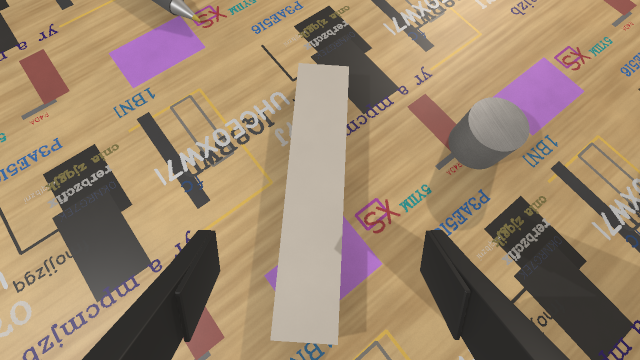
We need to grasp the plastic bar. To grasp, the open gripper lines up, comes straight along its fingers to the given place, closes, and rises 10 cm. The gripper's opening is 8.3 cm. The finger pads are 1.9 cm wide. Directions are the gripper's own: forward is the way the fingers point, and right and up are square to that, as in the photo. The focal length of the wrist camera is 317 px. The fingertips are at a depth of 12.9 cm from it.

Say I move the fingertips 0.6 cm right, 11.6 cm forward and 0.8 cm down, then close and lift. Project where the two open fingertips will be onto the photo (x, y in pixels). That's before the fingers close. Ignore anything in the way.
(270, 171) and (379, 171)

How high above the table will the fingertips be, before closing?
0.9 cm

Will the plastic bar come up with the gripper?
Yes.
